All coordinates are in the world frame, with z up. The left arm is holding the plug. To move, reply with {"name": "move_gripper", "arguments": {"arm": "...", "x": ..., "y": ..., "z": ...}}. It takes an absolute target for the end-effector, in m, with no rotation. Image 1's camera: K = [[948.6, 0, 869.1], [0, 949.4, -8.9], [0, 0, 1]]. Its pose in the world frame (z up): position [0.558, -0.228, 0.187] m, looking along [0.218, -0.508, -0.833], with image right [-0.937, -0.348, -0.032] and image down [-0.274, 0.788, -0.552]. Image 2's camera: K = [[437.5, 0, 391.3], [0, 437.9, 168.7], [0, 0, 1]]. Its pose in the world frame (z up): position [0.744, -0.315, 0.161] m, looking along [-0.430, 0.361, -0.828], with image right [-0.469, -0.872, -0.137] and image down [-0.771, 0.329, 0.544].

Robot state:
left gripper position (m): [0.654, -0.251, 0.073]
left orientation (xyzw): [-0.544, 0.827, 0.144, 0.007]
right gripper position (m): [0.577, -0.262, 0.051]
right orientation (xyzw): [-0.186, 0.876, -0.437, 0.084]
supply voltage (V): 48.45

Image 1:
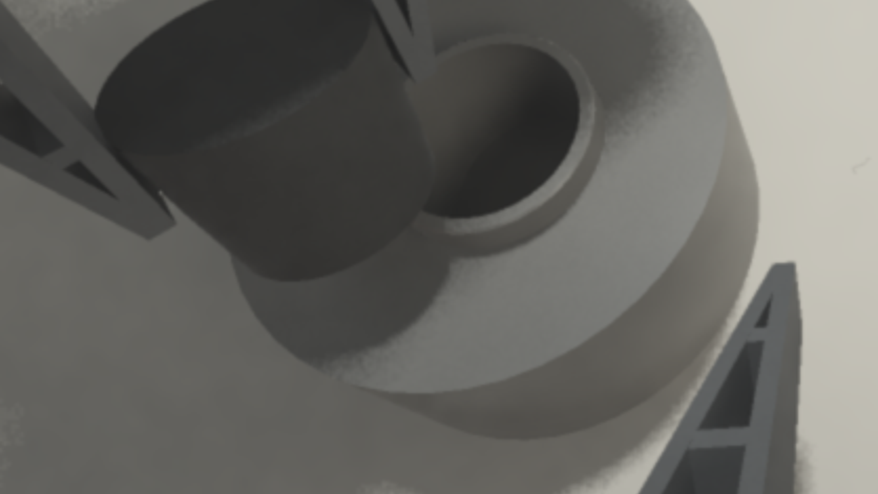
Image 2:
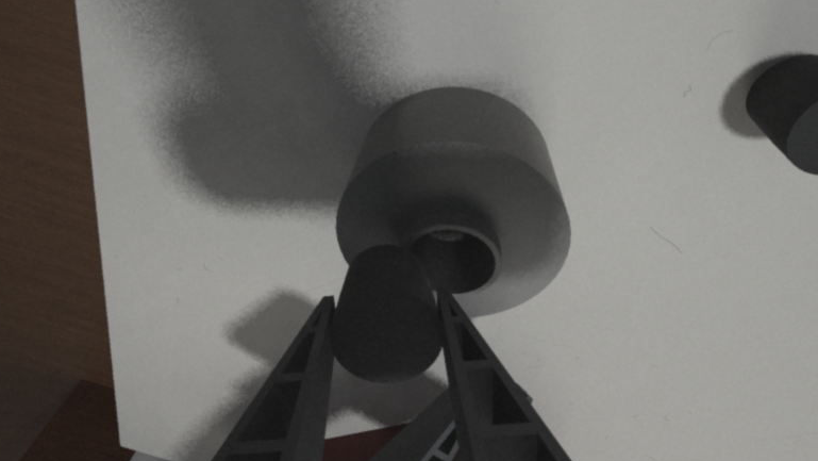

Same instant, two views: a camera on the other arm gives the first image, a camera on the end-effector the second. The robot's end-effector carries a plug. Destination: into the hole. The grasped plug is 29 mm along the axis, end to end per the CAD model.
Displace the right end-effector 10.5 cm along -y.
{"name": "move_gripper", "arguments": {"arm": "right", "x": 0.577, "y": -0.367, "z": 0.051}}

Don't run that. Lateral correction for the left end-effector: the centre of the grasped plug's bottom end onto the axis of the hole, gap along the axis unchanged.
{"name": "move_gripper", "arguments": {"arm": "left", "x": 0.646, "y": -0.271, "z": 0.073}}
